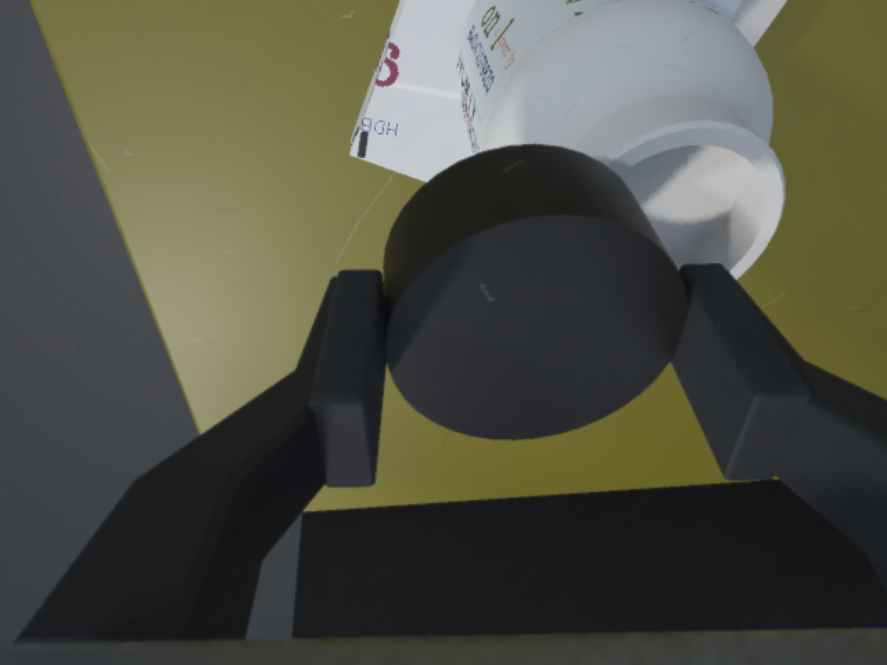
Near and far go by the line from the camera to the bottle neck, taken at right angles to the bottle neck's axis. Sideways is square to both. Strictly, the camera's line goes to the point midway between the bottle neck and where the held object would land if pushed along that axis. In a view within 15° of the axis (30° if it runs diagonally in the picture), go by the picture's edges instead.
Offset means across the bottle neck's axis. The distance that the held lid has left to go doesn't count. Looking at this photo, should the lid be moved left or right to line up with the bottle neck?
It should be moved right.
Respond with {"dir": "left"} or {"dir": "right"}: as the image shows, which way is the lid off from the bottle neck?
{"dir": "left"}
